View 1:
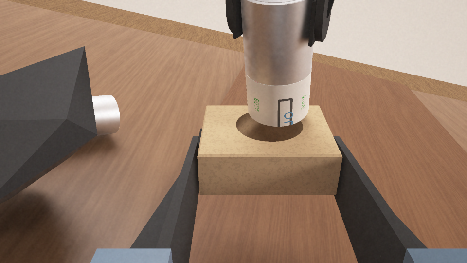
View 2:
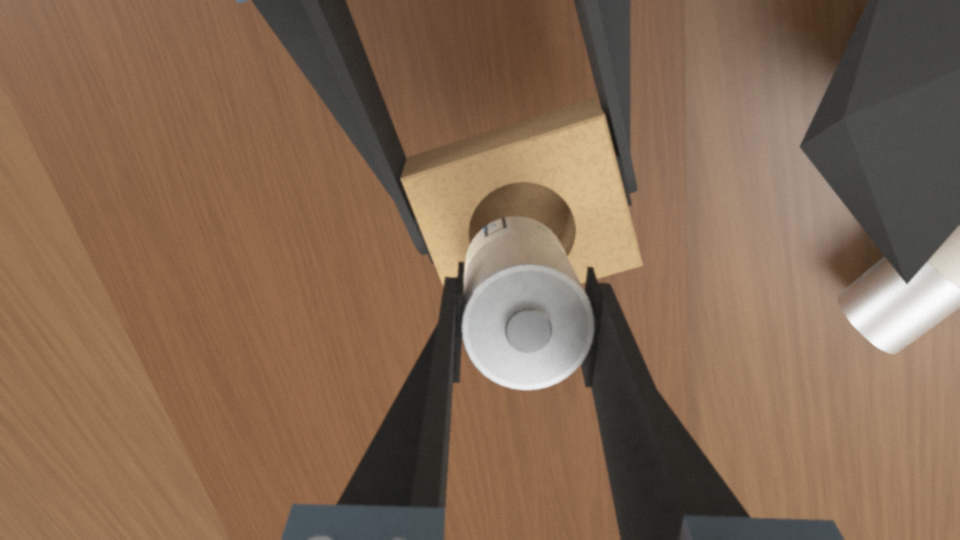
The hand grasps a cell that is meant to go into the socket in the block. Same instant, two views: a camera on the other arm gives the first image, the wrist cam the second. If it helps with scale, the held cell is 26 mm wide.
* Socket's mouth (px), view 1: [269, 124]
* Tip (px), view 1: [277, 108]
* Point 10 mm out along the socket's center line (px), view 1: [270, 102]
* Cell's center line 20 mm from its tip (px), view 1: [278, 67]
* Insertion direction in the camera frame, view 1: [0.00, 0.87, 0.50]
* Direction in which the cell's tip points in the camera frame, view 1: [0.07, 0.76, 0.65]
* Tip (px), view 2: [515, 265]
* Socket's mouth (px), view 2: [522, 233]
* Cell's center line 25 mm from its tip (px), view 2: [520, 292]
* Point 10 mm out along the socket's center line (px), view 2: [524, 248]
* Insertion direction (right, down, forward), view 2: [-0.01, -0.44, 0.90]
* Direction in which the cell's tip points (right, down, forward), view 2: [-0.02, -0.26, 0.97]
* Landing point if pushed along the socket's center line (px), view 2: [514, 257]
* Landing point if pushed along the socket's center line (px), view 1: [277, 117]
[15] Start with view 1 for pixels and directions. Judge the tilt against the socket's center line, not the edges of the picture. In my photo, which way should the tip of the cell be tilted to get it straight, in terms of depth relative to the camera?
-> Toward the camera
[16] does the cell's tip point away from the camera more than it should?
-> yes
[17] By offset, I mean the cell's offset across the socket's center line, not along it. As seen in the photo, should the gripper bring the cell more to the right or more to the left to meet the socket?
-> It should bring it more to the left.
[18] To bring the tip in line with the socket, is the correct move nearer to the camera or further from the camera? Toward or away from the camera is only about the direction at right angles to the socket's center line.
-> Nearer
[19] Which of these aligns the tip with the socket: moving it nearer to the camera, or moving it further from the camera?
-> Nearer
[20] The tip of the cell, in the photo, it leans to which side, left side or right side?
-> right
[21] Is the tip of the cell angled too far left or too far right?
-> Too far right
